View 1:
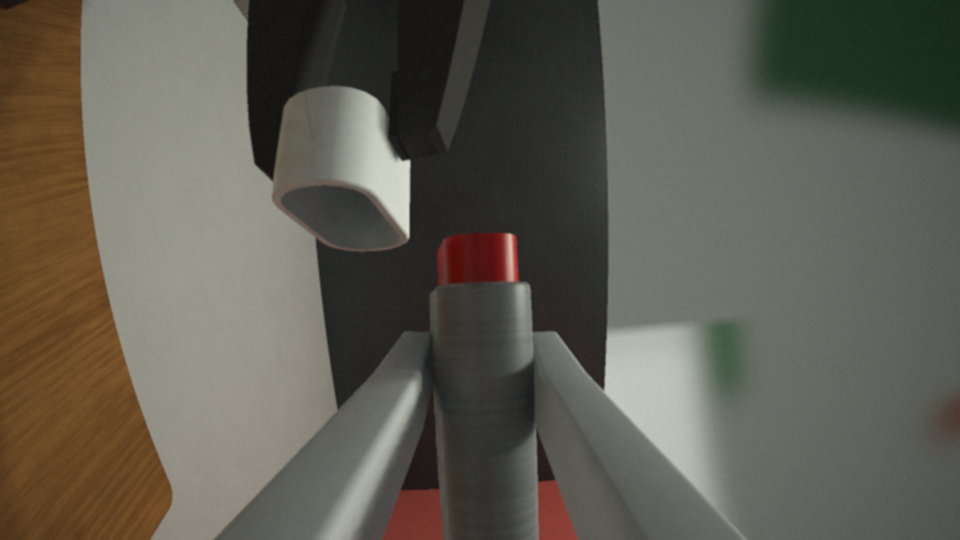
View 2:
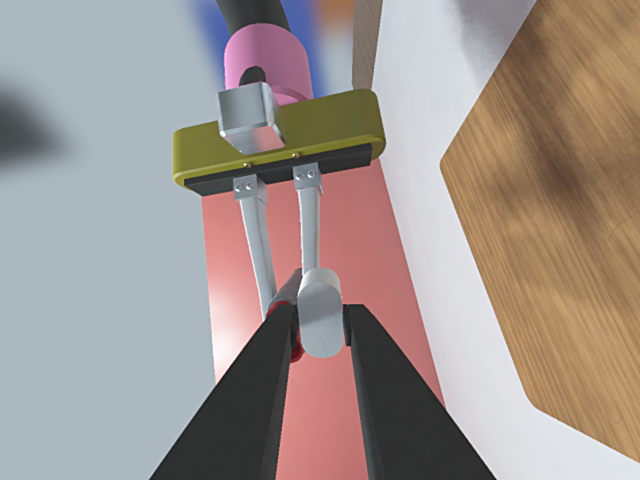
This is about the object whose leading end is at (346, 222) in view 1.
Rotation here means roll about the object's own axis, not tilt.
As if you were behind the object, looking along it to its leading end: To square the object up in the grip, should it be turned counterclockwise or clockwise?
Clockwise
